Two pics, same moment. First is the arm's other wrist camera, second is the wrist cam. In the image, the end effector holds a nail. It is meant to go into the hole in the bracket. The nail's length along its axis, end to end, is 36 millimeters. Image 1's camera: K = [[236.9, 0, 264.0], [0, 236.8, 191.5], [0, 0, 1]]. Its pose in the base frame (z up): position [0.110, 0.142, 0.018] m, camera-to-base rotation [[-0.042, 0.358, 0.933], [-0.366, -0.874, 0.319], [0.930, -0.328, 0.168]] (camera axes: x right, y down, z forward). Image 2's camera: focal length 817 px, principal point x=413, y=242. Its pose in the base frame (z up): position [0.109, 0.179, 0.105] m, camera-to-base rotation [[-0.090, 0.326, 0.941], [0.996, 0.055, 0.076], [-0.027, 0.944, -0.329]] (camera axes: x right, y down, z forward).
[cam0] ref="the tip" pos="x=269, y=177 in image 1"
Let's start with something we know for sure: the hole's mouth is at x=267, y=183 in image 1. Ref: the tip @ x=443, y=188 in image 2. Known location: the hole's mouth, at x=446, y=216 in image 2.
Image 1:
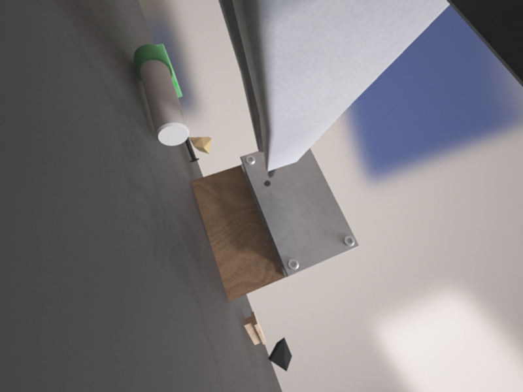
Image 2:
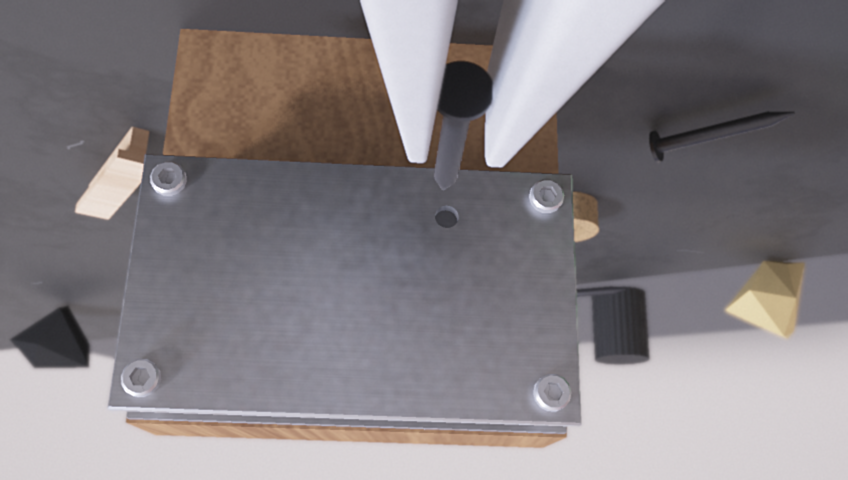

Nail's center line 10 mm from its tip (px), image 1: x=271, y=171
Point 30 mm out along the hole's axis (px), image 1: x=270, y=163
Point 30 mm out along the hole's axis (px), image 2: x=464, y=149
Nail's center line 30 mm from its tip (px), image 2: x=458, y=109
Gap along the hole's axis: 13.7 mm
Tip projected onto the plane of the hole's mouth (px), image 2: x=436, y=216
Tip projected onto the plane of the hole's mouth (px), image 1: x=268, y=185
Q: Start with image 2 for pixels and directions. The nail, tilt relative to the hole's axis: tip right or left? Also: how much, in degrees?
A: Right, 1°
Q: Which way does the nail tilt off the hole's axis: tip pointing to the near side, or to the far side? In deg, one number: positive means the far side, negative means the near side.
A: +1
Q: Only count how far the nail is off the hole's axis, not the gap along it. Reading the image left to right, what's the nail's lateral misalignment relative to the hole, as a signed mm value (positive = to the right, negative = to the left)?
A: -1.9 mm
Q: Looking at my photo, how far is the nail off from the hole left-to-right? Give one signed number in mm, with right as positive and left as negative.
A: -1.9 mm
